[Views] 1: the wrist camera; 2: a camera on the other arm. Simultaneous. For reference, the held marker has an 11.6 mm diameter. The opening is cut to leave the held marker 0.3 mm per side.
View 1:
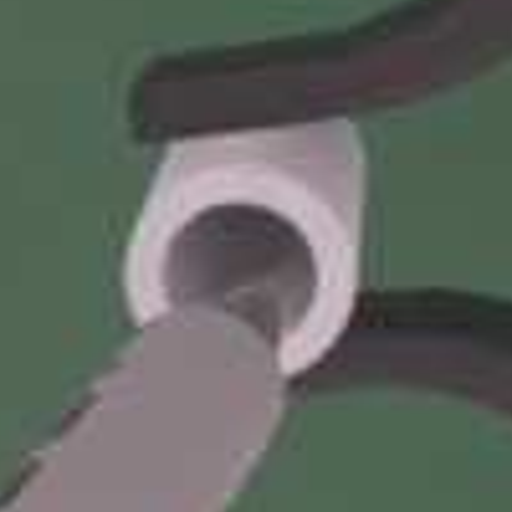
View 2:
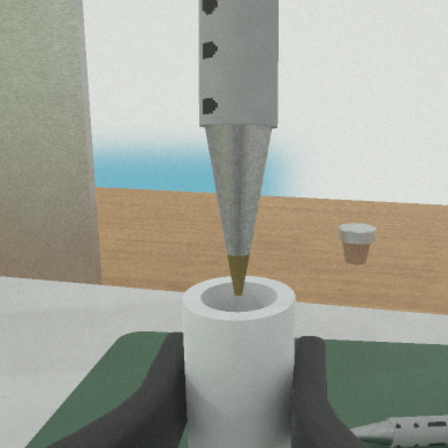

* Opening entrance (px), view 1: (239, 277)
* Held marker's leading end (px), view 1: (281, 273)
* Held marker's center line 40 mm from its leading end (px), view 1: (143, 468)
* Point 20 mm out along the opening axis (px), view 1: (219, 357)
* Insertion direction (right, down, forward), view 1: [0.20, -0.30, 0.93]
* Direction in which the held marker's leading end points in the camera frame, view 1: [0.36, -0.32, 0.88]
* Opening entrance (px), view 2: (239, 295)
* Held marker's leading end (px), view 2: (238, 294)
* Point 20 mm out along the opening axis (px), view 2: (237, 171)
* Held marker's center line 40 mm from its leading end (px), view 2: (238, 23)
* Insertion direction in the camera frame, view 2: [-0.01, 0.96, 0.26]
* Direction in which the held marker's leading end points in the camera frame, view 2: [-0.01, 0.99, 0.10]
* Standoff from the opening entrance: 1.6 mm
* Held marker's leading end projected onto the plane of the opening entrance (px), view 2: (238, 304)
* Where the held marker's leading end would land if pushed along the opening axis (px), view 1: (282, 268)

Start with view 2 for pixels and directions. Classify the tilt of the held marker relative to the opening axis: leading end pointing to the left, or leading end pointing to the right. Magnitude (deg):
Left, 1°

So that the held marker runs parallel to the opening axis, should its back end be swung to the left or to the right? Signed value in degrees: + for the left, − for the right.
1

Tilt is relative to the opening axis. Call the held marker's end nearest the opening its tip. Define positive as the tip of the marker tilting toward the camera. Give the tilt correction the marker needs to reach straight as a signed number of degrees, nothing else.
-9

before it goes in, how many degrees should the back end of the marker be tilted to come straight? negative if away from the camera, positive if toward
+9°

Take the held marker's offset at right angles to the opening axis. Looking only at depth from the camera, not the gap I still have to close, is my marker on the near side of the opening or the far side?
It's on the near side.

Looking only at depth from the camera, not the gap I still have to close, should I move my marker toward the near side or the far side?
Toward the far side.
